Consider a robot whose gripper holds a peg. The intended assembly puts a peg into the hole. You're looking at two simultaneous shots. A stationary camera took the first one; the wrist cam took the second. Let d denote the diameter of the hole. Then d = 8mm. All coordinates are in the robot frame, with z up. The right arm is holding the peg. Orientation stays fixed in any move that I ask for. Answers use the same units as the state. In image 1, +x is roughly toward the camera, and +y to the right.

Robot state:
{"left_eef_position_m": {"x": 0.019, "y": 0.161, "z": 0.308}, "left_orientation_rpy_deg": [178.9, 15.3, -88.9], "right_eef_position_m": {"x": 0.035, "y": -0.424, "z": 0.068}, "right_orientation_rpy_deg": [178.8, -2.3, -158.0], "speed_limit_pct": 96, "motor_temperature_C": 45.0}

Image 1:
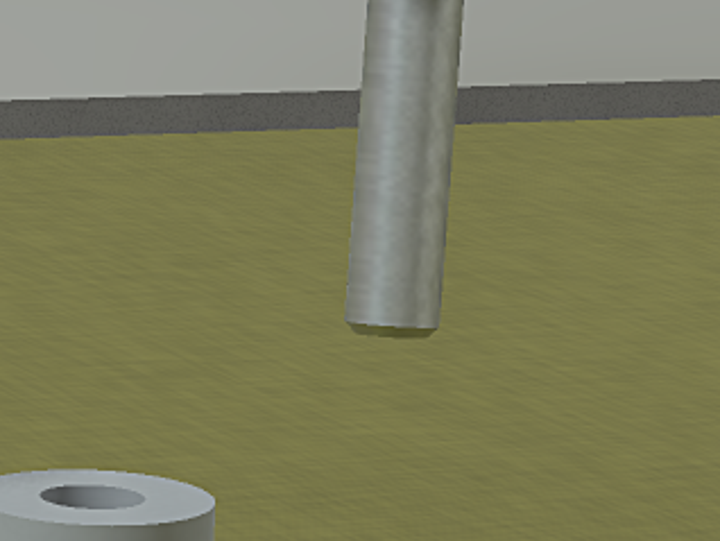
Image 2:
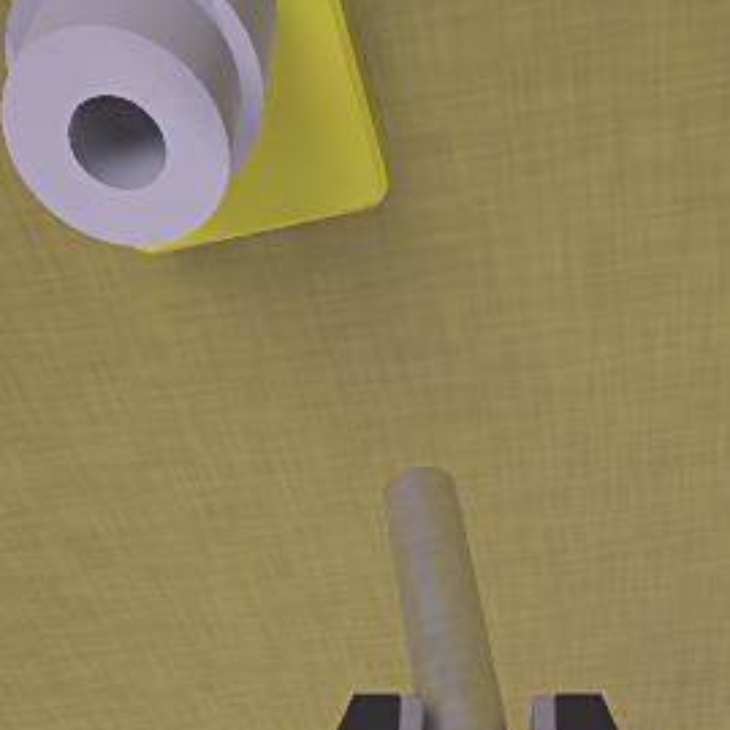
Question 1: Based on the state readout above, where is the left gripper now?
{"x": 0.019, "y": 0.161, "z": 0.308}
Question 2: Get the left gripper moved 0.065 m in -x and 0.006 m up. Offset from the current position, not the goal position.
{"x": -0.065, "y": 0.000, "z": 0.006}
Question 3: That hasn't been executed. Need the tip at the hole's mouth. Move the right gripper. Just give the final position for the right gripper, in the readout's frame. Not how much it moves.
{"x": 0.069, "y": -0.445, "z": 0.061}
